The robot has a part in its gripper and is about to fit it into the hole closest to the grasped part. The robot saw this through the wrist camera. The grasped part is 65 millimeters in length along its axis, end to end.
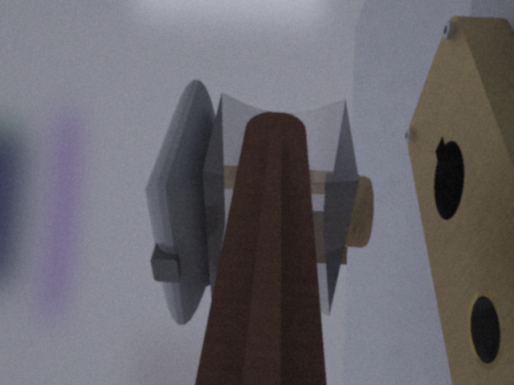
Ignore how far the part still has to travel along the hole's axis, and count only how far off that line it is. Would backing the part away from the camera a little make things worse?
Yes
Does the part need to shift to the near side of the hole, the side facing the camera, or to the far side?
near
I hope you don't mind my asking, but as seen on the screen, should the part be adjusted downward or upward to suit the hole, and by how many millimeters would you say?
Upward, 11.2 mm
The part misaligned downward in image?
Yes
